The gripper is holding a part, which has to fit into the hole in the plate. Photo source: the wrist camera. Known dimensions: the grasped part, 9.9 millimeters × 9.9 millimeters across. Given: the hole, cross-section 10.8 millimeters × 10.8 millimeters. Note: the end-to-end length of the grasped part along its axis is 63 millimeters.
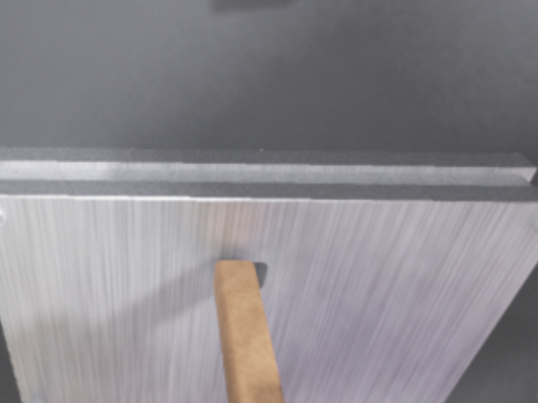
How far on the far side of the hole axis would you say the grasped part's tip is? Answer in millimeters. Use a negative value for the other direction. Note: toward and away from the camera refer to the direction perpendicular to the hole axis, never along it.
-4.7

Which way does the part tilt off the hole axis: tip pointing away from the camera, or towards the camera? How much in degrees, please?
0°

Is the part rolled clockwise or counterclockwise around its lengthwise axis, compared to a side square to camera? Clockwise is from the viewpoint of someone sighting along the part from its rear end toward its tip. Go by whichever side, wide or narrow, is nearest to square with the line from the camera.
Clockwise

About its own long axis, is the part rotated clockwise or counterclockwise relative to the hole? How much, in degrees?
0°

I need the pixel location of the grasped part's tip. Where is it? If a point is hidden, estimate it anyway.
(232, 272)

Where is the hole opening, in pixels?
(245, 276)

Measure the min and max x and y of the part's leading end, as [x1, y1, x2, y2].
[214, 260, 252, 284]

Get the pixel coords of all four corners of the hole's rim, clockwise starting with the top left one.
(227, 261), (269, 262), (263, 290), (223, 289)

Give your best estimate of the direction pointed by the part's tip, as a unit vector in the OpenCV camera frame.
[0.01, -0.58, 0.81]

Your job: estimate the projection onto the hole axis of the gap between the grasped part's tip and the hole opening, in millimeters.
2.4 mm

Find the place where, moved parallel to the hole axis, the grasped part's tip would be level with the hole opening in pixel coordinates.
(231, 265)
